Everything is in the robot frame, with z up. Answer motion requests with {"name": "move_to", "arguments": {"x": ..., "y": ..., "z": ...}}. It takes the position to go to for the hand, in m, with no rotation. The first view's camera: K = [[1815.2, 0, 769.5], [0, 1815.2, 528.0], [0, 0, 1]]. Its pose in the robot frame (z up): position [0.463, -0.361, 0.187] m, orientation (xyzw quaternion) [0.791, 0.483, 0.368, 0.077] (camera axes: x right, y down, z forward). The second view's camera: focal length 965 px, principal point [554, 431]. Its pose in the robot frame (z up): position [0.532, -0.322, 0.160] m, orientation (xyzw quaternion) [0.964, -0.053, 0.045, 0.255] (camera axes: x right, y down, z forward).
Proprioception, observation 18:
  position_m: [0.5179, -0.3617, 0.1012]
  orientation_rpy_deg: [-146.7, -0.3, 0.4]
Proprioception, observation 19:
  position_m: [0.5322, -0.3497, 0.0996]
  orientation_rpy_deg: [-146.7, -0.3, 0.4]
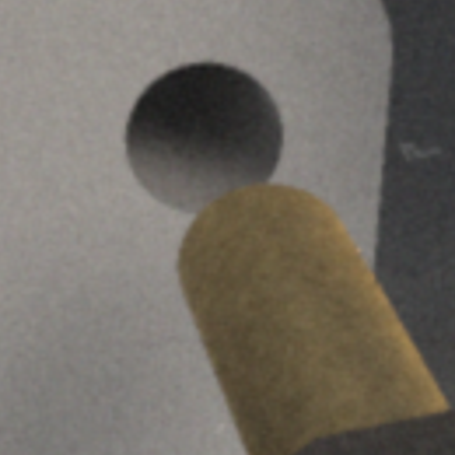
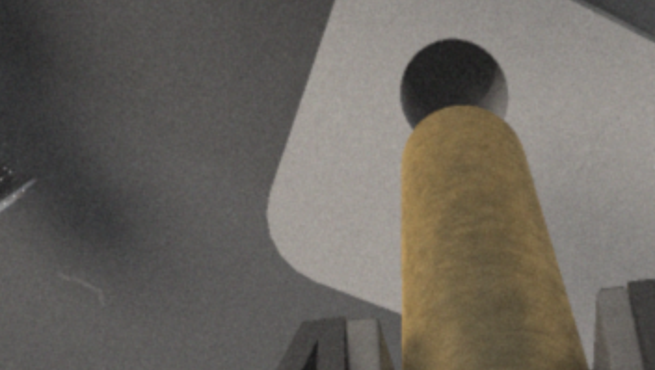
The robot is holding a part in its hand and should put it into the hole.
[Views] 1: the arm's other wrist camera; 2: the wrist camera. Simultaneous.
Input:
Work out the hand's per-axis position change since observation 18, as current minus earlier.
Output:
[0.0143, 0.0120, -0.0016]
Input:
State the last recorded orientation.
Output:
[-146.7, -0.3, 0.4]
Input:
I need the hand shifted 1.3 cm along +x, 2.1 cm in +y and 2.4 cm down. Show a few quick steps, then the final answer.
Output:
Now at [0.5322, -0.3497, 0.0996]
Move by [0.0130, 0.0210, -0.0240]
x: 0.5322 + 0.0130 = 0.5452
y: -0.3497 + 0.0210 = -0.3287
z: 0.0996 - 0.0240 = 0.0756
Answer: {"name": "move_to", "arguments": {"x": 0.5452, "y": -0.3287, "z": 0.0756}}
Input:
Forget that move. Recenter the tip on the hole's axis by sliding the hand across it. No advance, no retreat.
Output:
{"name": "move_to", "arguments": {"x": 0.5321, "y": -0.3468, "z": 0.0996}}
